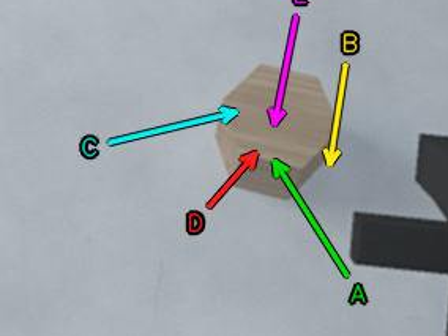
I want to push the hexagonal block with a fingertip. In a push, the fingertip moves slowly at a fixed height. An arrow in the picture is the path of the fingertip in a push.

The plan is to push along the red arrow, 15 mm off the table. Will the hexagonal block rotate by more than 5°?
No
